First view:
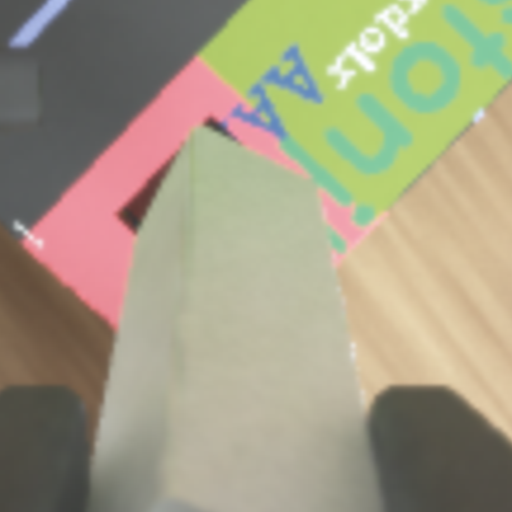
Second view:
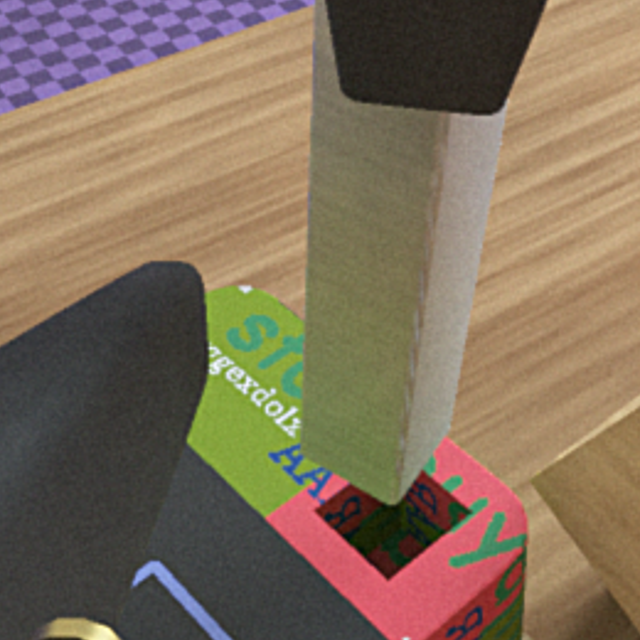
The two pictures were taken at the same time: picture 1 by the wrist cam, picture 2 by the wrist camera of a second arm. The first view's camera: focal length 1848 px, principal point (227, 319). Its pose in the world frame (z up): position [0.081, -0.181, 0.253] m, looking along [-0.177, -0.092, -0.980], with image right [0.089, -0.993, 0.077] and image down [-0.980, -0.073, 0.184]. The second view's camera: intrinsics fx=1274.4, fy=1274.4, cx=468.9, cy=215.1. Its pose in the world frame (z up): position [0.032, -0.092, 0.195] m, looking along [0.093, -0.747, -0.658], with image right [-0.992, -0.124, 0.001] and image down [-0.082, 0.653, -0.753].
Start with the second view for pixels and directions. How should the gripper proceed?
Swing the gripped beam's rear end 6° to the left and 5° away from the viewer, pivoting on its tip. Twist it 17° clockwise, as seen from its rear end. Shift the gripped beam 1.6 mm to the right and 0.6 mm toward the viewer. Then slide it straight in.
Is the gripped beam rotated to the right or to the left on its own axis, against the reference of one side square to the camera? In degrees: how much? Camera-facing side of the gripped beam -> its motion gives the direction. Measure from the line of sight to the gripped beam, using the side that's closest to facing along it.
Left, 27°
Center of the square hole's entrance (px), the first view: (213, 212)
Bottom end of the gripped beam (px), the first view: (226, 215)
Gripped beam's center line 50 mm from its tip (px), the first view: (226, 366)
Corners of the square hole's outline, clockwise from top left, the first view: (210, 113), (311, 208), (215, 309), (113, 215)
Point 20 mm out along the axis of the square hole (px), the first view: (226, 236)
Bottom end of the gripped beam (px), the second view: (375, 439)
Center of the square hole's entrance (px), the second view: (392, 511)
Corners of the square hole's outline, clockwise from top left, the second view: (312, 510), (396, 447), (473, 512), (388, 581)
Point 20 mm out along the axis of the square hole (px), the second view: (386, 419)
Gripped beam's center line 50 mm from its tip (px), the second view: (405, 167)
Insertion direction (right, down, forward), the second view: [0.00, 0.75, 0.66]
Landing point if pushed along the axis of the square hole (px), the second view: (381, 508)
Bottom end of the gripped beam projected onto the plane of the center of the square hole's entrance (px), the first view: (216, 197)
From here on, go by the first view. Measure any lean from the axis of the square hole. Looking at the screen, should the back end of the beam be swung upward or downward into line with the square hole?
upward
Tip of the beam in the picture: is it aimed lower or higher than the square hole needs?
higher
